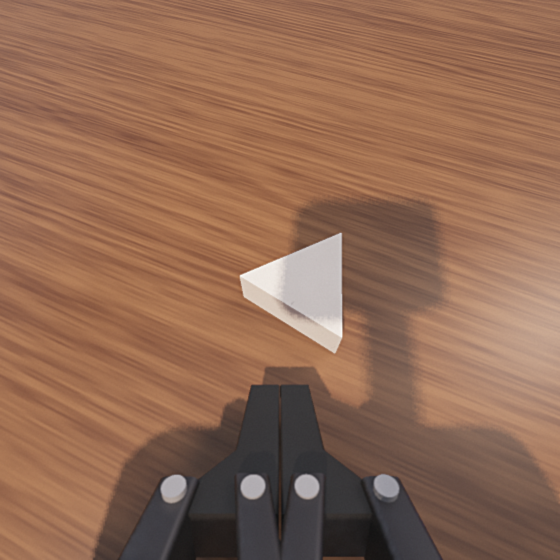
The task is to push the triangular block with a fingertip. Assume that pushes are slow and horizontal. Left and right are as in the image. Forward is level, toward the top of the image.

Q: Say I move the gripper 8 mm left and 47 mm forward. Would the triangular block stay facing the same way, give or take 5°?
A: No.

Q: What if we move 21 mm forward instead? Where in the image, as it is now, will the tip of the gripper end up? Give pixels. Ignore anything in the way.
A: (279, 332)

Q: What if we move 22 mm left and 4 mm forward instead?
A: (202, 389)
